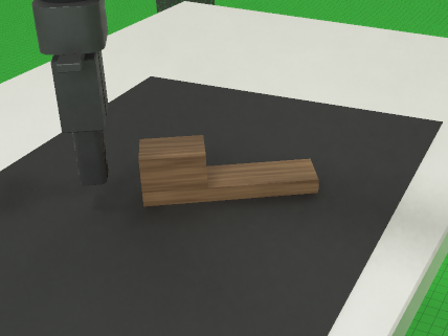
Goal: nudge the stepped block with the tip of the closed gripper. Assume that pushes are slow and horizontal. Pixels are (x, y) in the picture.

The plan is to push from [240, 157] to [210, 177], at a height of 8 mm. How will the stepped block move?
It slides, and turns clockwise by about 10° (seen from above).
